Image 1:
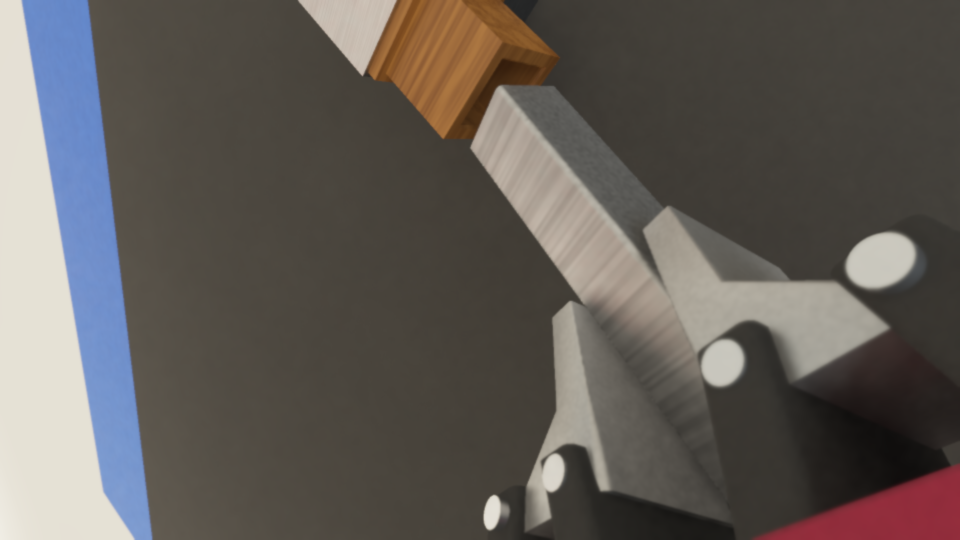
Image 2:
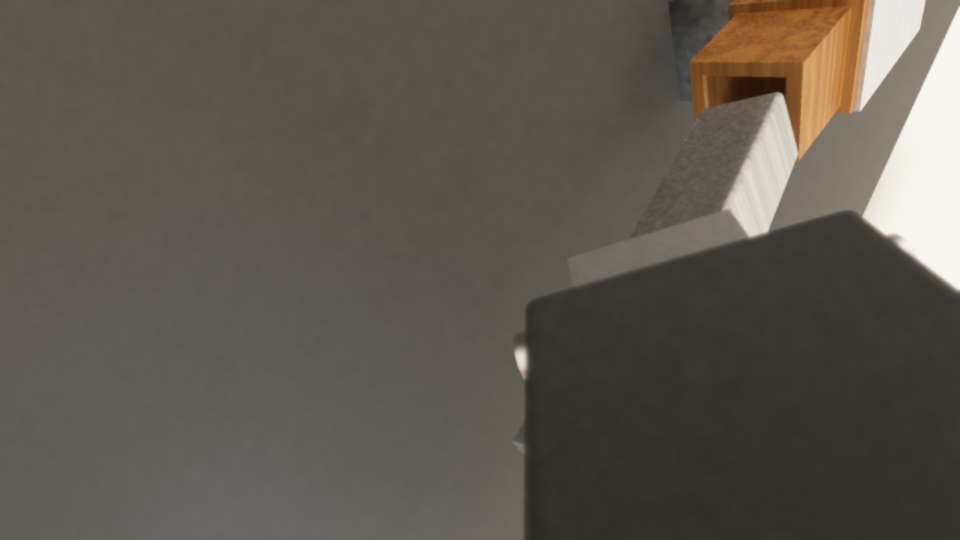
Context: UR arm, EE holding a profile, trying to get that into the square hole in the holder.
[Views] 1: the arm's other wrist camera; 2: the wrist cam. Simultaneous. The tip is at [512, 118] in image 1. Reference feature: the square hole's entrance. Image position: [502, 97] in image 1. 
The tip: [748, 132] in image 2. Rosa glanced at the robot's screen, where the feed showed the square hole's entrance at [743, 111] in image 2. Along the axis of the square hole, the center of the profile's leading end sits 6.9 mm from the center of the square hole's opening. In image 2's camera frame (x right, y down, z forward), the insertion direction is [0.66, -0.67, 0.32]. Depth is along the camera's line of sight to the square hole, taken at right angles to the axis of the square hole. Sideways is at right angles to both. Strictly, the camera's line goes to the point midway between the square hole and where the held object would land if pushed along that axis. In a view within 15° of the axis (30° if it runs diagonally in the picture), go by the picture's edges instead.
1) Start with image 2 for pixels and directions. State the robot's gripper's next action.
Swing the profile's back end 8.9 deg to the left and 5.8 deg further from the camera, pivoting on its tip. Roll it 12.5 deg clockwise, as seen from its back end. Move the profile 3.6 mm to the left and 2.4 mm further from the camera. Then slide it straight in.
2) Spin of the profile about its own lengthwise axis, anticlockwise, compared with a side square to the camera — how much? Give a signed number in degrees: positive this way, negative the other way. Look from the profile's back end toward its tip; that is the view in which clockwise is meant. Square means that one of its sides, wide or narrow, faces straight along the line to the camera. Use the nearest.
33.9
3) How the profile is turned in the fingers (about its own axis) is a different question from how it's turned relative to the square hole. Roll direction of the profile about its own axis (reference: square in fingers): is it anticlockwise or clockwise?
Anticlockwise
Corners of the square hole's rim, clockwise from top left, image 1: [502, 60], [543, 69], [503, 127], [461, 126]
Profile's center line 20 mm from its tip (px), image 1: [569, 189]
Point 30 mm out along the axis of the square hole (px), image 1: [599, 199]
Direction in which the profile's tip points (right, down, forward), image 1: [-0.49, -0.77, 0.40]
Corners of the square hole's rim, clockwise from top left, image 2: [704, 77], [783, 78], [781, 146], [710, 138]
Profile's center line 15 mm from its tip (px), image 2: [725, 180]
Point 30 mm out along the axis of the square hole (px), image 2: [667, 200]
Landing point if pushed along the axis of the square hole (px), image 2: [764, 113]
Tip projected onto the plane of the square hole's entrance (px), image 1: [491, 96]
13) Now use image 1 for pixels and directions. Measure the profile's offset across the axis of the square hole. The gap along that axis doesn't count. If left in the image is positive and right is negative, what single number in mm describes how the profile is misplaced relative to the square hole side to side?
+1.5 mm
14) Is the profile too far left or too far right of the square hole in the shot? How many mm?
Left, 1.5 mm
